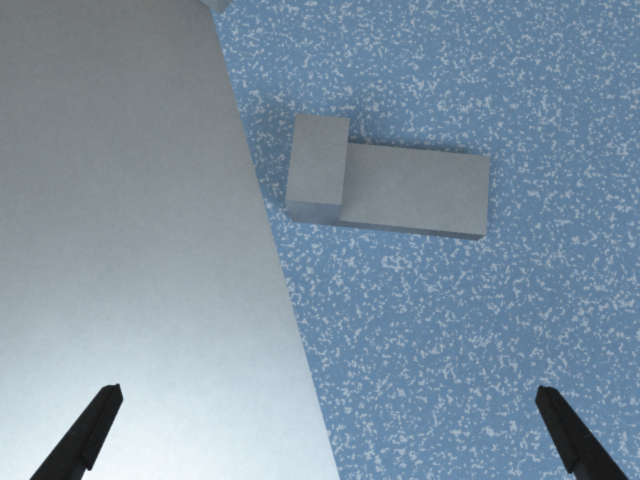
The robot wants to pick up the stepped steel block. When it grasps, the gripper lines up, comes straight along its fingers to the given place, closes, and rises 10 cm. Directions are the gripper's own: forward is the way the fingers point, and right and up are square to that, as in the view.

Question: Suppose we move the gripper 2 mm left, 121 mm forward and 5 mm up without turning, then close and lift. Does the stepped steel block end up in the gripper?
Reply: Yes.

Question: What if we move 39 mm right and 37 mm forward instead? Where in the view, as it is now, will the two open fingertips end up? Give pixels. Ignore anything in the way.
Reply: (286, 305) and (621, 305)

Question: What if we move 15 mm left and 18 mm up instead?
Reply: (43, 334) and (486, 336)

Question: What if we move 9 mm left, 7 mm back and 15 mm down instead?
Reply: (89, 452) and (498, 454)

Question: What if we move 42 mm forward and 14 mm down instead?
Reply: (173, 330) and (484, 330)
